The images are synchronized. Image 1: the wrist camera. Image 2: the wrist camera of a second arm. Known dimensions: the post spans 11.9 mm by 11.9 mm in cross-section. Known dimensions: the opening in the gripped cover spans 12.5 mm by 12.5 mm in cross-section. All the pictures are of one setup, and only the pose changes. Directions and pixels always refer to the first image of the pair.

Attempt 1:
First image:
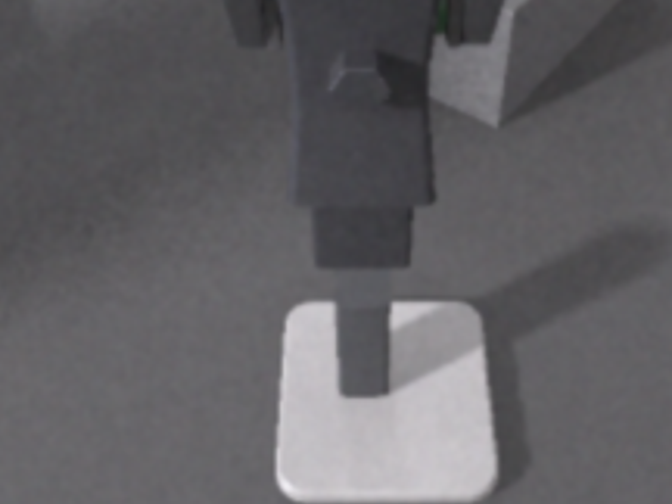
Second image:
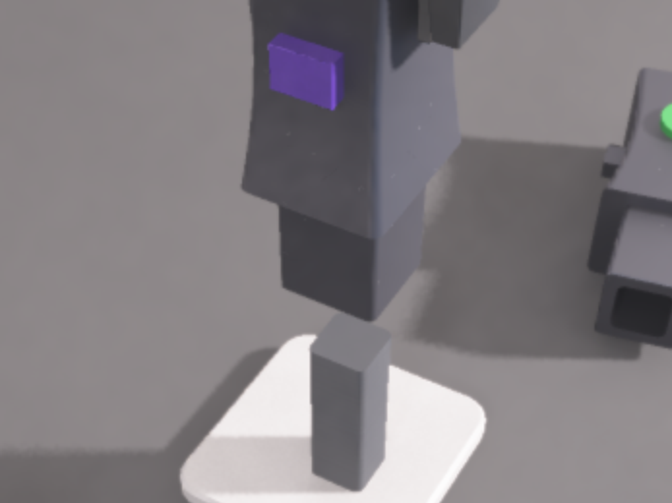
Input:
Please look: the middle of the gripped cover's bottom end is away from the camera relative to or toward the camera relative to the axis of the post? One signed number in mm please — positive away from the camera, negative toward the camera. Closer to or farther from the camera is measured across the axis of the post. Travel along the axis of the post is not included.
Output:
0.0
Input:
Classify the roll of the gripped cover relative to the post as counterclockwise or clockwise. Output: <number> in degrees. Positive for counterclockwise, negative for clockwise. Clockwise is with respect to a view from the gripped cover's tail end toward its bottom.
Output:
0
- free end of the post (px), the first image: (362, 284)
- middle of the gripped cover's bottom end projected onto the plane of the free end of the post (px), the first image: (362, 284)
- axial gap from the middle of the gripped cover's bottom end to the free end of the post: 16.5 mm

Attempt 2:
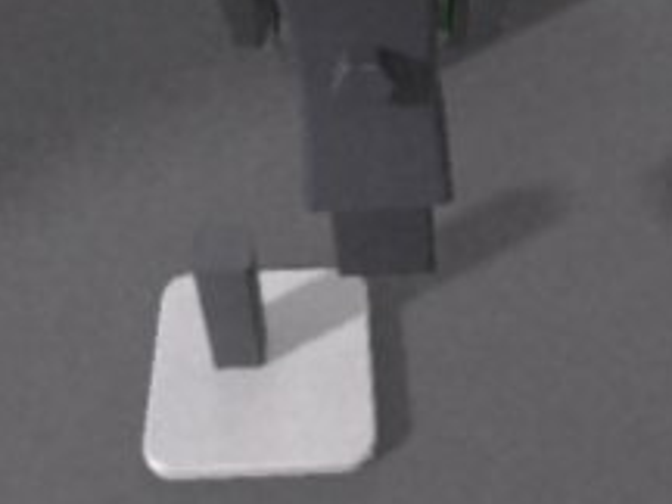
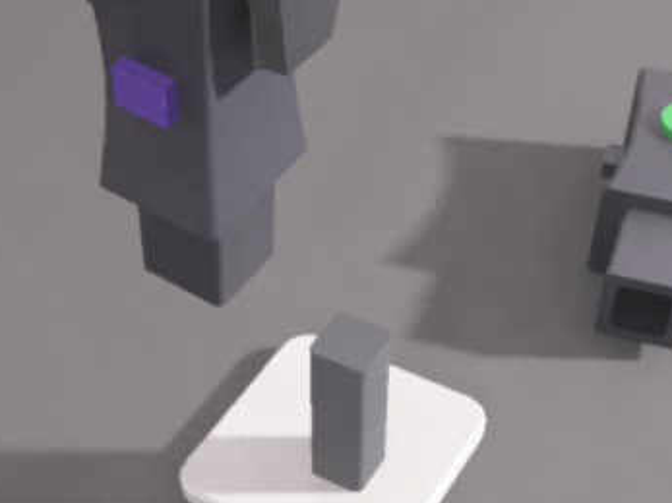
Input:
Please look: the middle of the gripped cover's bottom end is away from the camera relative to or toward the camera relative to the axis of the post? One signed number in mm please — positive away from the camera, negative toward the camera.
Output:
-4.9
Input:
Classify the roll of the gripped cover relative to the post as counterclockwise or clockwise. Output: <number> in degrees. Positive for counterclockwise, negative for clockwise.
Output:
-3
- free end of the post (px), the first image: (222, 246)
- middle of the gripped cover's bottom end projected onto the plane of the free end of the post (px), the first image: (385, 250)
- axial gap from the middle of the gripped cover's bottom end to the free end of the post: 3.2 mm

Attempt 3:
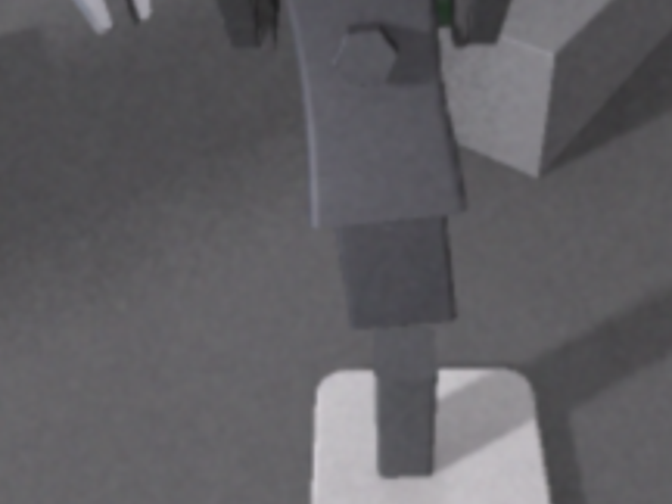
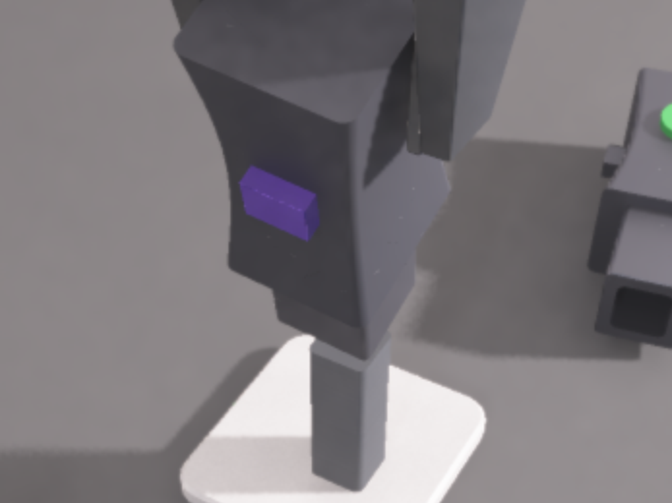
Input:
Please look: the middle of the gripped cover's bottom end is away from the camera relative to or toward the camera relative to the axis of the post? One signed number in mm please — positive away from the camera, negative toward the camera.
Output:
2.6
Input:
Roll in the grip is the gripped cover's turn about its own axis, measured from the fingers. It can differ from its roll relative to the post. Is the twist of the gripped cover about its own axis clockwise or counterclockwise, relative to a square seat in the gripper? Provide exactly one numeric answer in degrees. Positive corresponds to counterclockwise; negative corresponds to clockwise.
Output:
-1
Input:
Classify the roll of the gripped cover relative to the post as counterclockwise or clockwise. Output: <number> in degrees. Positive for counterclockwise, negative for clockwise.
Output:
0
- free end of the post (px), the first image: (405, 352)
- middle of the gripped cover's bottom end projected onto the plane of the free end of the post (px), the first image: (402, 341)
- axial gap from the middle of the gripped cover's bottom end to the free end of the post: 12.9 mm

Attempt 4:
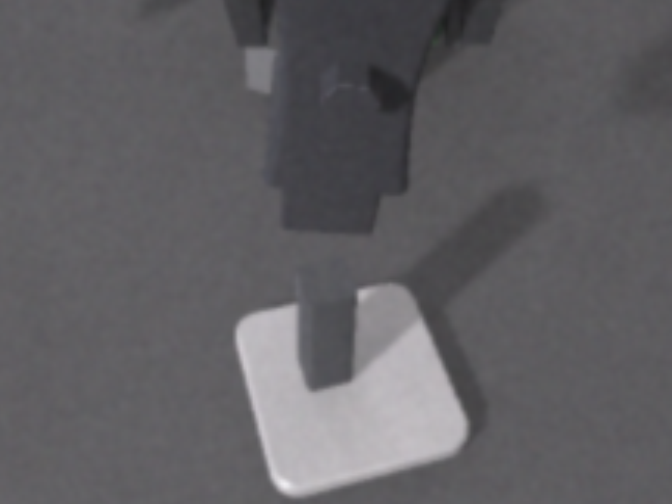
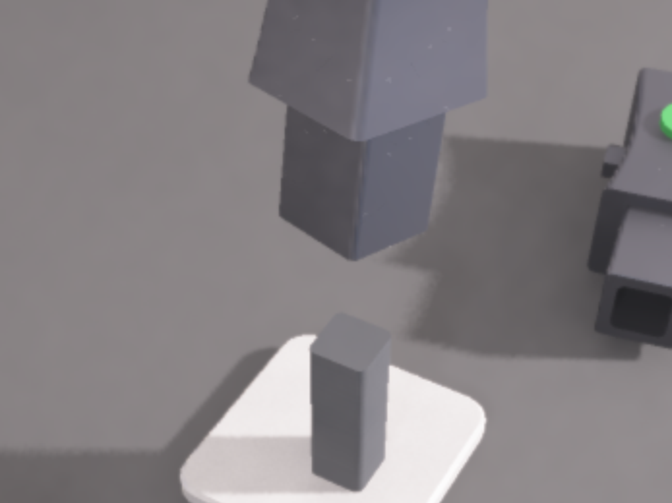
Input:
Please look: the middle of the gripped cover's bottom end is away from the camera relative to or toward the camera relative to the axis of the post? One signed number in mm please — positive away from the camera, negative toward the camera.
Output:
-0.1
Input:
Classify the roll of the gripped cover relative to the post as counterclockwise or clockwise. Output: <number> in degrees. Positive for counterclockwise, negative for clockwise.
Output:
-17
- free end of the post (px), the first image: (326, 280)
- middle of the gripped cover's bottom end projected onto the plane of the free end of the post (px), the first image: (326, 280)
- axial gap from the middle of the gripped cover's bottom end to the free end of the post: 28.1 mm

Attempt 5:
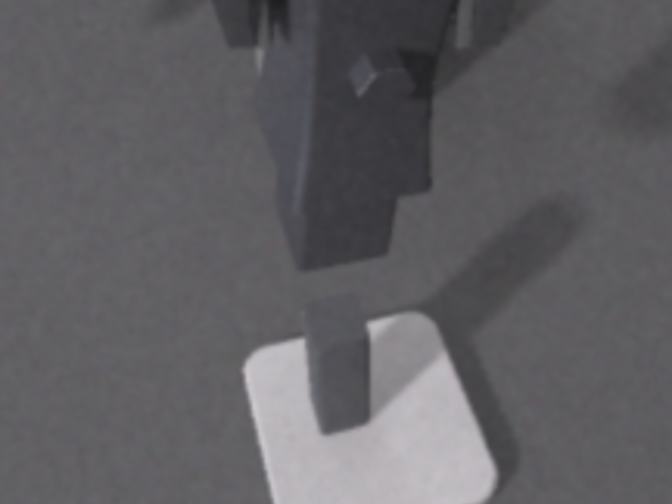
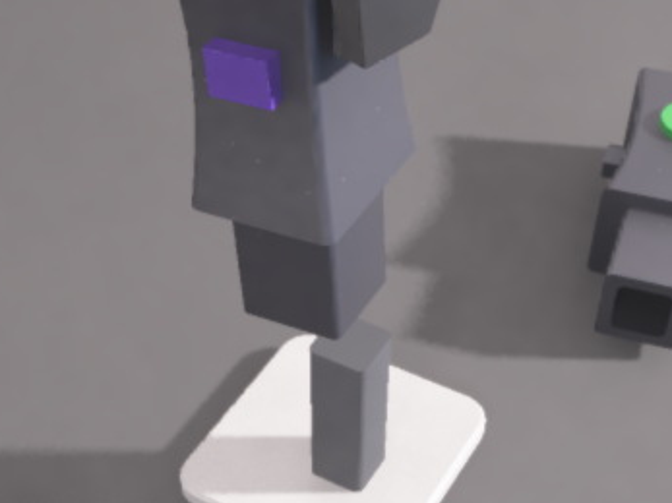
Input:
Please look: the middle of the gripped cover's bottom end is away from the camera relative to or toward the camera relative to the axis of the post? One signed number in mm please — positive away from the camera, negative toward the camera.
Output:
9.1
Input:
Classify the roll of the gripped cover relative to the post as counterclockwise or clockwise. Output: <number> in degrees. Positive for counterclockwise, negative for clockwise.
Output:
2
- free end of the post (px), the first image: (335, 319)
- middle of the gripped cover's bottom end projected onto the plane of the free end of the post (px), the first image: (333, 284)
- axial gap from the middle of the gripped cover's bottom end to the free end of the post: 17.7 mm
